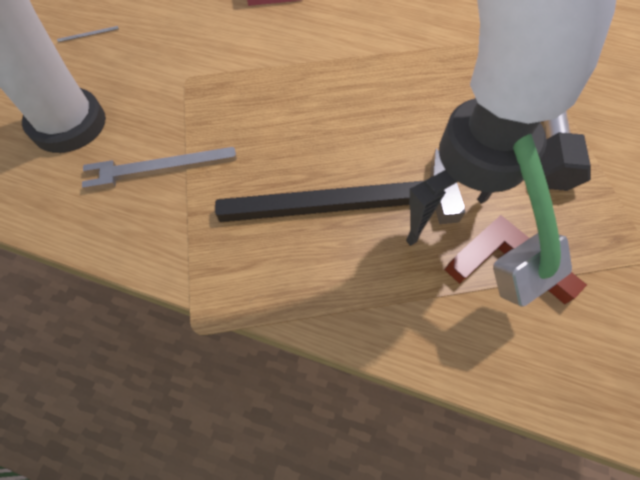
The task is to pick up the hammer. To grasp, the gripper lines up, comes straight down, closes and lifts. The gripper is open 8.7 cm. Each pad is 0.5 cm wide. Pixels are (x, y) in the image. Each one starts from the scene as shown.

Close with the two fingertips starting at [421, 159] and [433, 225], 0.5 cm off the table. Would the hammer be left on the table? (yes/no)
no

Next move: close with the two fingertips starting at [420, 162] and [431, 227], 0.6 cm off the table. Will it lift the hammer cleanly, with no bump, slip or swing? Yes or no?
Yes

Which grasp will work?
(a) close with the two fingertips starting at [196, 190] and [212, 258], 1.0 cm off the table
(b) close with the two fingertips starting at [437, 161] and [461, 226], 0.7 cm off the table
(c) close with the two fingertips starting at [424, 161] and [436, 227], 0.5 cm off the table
(c)

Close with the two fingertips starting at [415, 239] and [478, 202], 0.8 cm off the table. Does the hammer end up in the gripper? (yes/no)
no

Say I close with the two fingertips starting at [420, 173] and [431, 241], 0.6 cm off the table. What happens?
It's held firmly, and lifts cleanly.

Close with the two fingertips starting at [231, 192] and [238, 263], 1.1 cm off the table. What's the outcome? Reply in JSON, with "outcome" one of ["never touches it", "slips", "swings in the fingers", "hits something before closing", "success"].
{"outcome": "swings in the fingers"}

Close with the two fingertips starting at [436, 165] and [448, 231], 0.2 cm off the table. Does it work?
No.

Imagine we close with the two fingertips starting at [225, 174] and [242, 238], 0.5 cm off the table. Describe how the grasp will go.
It swings in the fingers, since they grip too far from its center of mass.

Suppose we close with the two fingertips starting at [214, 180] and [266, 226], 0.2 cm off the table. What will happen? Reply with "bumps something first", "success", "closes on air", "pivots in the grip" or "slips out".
pivots in the grip
